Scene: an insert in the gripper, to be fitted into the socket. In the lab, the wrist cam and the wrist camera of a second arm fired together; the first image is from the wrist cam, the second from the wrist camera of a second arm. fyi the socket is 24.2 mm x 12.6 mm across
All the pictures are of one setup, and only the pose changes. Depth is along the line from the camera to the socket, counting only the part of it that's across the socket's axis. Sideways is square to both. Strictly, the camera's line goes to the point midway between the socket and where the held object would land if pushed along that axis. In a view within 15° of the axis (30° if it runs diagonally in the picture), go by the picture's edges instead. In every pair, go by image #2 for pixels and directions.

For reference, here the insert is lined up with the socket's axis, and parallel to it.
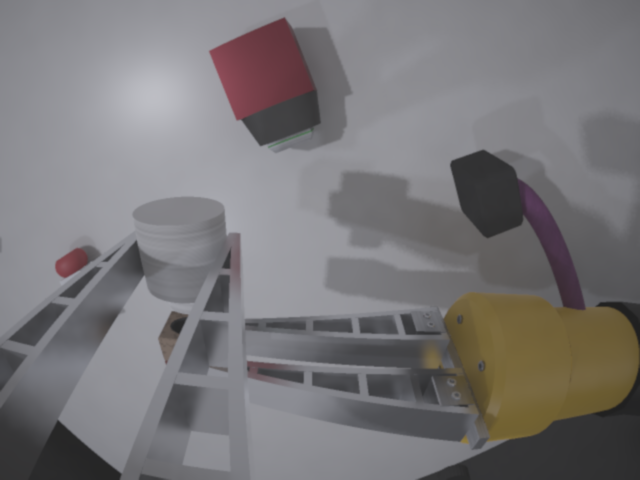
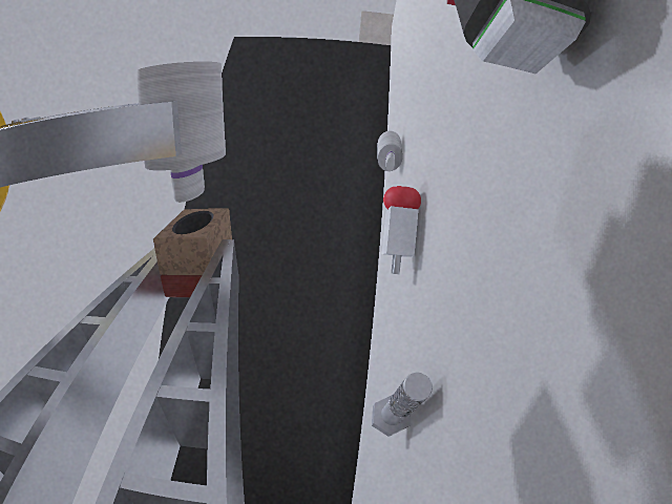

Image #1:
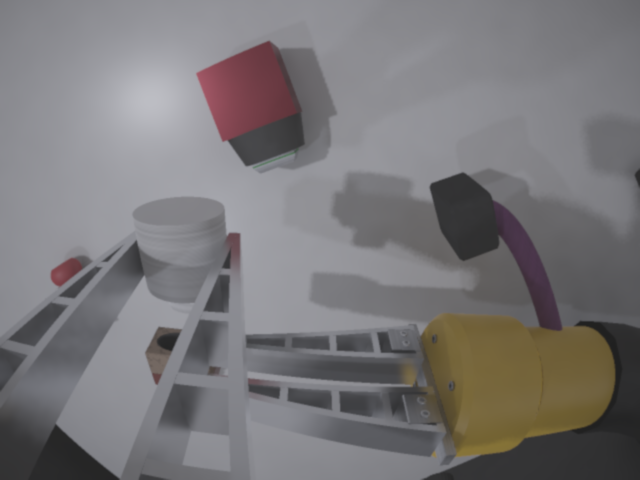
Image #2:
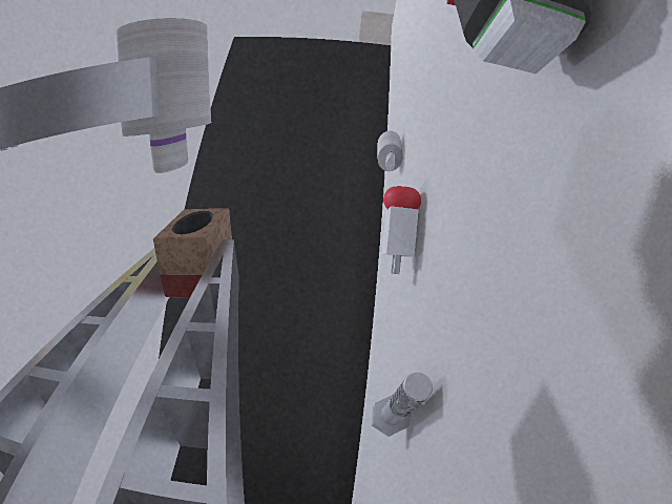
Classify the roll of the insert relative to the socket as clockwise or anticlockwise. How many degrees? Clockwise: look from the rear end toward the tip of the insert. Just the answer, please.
0 degrees
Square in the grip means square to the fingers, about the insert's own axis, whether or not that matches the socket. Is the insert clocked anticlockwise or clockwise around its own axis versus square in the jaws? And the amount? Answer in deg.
0 degrees
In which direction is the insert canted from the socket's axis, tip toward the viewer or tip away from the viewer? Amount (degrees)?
1 degree toward
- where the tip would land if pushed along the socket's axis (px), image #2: [180, 231]
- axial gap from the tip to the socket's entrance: 23.3 mm

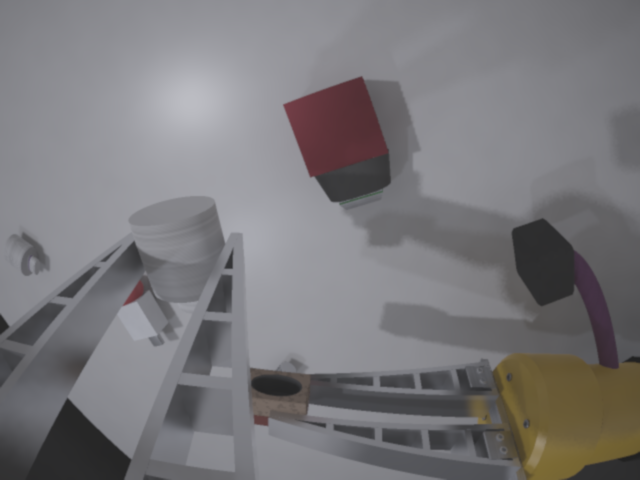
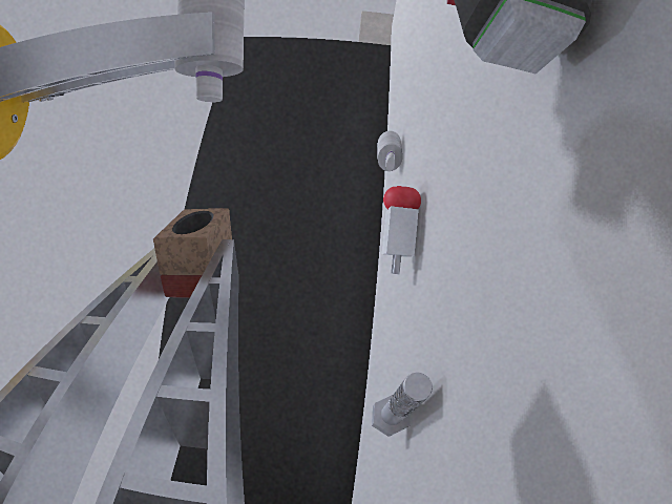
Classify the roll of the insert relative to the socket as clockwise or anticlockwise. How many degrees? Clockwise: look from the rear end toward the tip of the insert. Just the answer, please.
1 degree clockwise
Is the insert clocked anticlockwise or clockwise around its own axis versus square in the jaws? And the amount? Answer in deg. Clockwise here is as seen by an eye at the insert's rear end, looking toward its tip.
7 degrees clockwise
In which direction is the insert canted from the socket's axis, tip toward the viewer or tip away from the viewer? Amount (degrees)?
9 degrees toward
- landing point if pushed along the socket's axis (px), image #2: [216, 197]
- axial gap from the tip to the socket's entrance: 43.9 mm

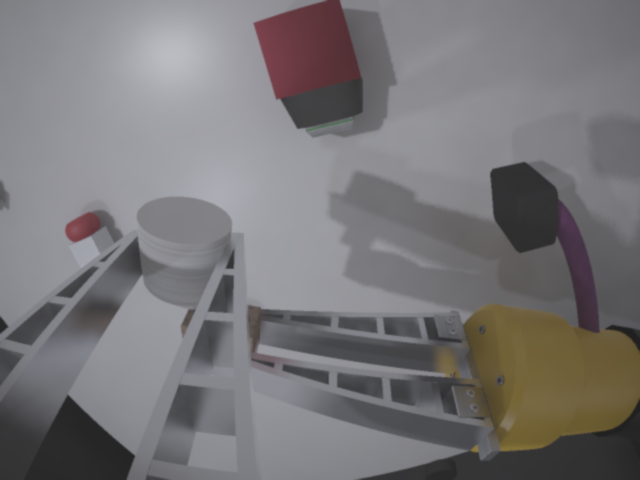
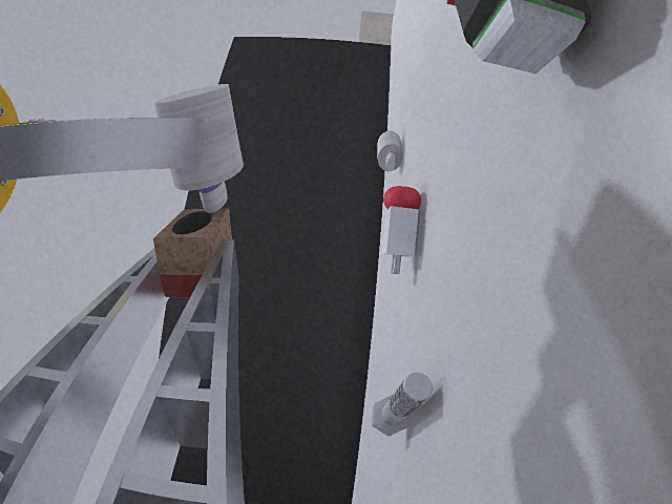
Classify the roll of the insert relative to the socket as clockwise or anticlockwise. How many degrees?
4 degrees anticlockwise
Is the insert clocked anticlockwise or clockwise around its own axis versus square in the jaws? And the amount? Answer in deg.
0 degrees
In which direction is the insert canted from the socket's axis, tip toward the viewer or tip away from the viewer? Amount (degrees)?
4 degrees away
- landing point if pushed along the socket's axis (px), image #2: [216, 206]
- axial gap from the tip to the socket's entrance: 1.7 mm

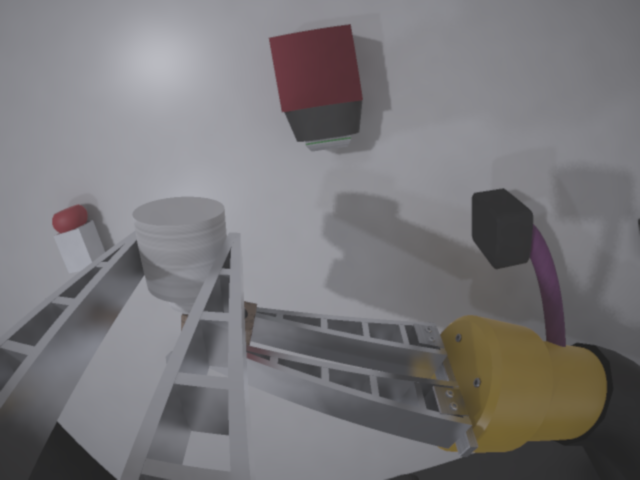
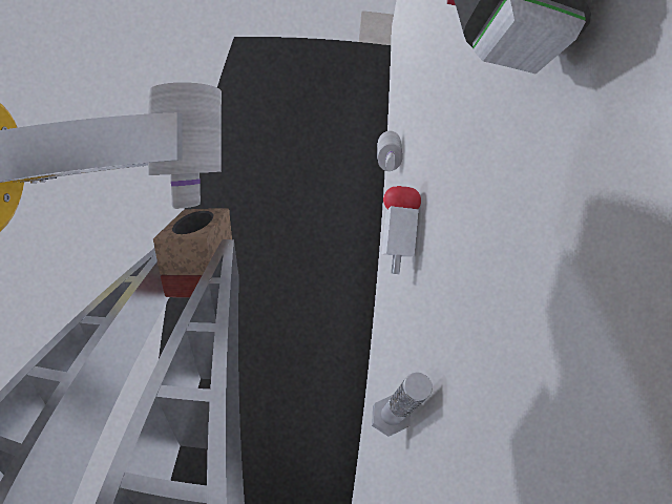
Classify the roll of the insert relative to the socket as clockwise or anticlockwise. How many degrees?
0 degrees
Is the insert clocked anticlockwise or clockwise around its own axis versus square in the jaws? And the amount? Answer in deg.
0 degrees
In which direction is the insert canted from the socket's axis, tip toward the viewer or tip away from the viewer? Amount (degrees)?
10 degrees toward
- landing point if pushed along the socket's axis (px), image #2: [187, 212]
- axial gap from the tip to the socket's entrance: 2.8 mm
